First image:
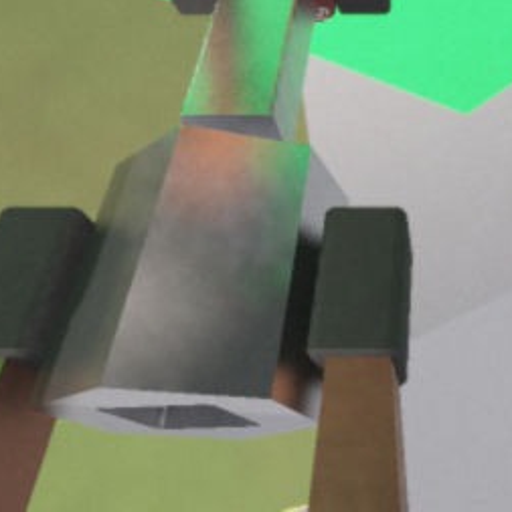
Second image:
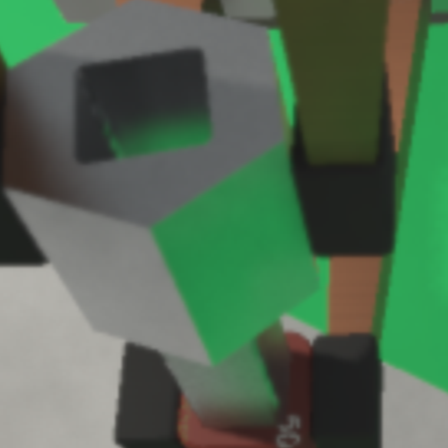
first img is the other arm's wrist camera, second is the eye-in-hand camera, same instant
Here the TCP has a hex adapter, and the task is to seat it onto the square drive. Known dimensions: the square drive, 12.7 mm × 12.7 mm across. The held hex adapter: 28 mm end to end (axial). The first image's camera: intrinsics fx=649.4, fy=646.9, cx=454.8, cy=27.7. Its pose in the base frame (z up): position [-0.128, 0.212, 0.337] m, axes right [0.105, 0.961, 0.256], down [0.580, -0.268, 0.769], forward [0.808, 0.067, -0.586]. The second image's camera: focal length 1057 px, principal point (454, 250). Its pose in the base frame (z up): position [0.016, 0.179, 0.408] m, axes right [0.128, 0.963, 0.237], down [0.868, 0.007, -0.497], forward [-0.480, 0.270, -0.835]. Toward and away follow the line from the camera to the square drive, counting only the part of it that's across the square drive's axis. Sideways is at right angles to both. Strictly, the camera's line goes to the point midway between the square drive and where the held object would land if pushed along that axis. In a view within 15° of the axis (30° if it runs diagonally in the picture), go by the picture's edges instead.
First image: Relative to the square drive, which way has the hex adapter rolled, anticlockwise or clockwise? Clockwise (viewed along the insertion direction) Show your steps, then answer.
Across its leading end, its midline runs from (148, 189) to (332, 172)
Matched to the square drive, that would run from (140, 181) to (336, 181)
So it's rolled about 10° anticlockwise
Final answer: Anticlockwise
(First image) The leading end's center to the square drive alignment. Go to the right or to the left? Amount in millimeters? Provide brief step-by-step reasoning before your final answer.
Leading end at (238, 181), square drive at (237, 138)
Gap along the axis ≈ 6.5 mm
Pushed straight on, it lands at (248, 139)
Its miss has a component of 10.4 px to the right
Scale that way ≈ 7.34 px/mm
Offset = 10.4 / 7.34 = 1.4 mm
Final answer: Left, 1.4 mm
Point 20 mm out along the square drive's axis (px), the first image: (202, 282)
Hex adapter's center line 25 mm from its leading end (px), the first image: (189, 388)
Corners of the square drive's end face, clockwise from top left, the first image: (178, 114), (272, 114), (291, 160), (206, 160)
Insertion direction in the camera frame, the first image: [0.00, -0.77, 0.64]
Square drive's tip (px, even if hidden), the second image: (203, 285)
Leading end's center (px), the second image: (203, 256)
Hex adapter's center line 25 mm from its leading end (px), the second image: (149, 122)
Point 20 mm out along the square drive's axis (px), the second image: (163, 190)
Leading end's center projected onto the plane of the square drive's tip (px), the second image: (215, 284)
